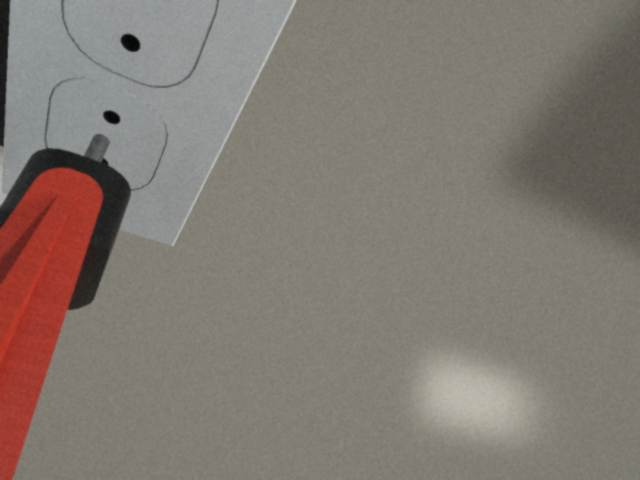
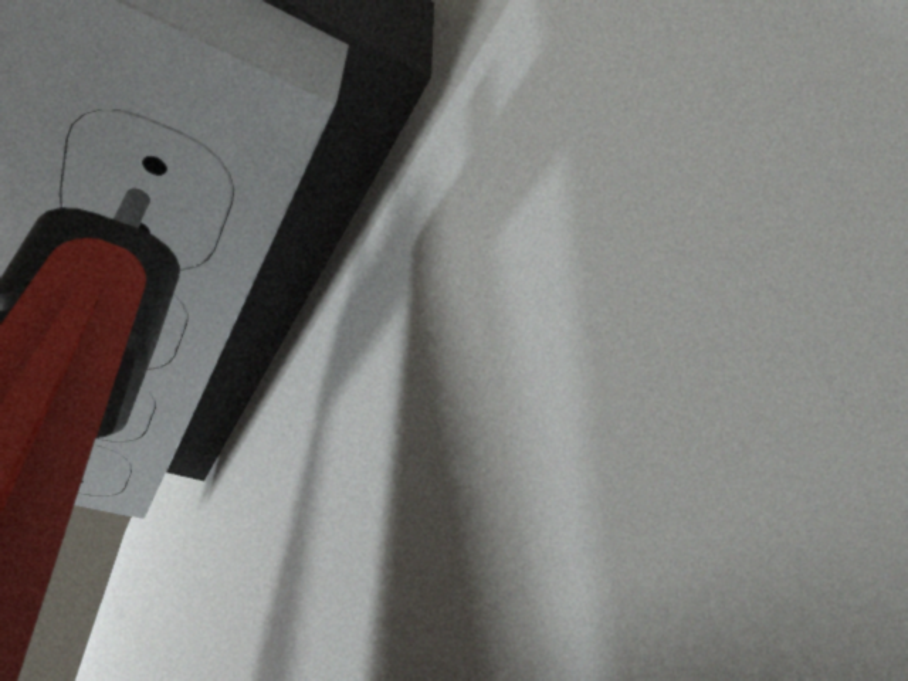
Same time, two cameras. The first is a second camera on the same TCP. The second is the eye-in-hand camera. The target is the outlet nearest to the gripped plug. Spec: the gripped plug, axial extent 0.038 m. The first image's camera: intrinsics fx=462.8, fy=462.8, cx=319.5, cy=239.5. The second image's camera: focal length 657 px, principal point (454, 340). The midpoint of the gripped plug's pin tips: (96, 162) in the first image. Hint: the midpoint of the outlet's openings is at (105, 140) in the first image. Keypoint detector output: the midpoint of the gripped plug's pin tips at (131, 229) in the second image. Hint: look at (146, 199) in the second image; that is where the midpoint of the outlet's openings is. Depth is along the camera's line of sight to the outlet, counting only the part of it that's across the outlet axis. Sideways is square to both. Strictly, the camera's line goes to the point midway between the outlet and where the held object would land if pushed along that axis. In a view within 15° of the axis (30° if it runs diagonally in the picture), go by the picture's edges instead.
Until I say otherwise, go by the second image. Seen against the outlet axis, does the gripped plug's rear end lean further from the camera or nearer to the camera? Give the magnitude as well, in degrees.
0.2 degrees nearer
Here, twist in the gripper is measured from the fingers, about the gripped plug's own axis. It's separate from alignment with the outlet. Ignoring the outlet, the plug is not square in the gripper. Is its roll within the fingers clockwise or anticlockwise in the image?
Anticlockwise
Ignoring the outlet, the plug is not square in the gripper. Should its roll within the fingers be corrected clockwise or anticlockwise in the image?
Clockwise
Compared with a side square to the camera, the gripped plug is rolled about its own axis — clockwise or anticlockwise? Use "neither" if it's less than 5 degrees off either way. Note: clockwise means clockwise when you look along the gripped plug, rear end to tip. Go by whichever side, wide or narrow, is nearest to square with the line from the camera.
anticlockwise
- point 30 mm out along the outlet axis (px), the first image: (71, 214)
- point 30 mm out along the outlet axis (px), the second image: (96, 303)
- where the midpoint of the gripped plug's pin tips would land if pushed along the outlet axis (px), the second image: (145, 199)
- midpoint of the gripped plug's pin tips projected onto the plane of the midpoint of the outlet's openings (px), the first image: (106, 141)
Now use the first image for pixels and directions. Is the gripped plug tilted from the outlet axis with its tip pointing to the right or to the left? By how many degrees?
0.0 degrees
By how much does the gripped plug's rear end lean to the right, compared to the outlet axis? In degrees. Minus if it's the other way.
0.0
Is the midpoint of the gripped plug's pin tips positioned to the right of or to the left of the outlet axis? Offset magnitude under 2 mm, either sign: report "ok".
ok
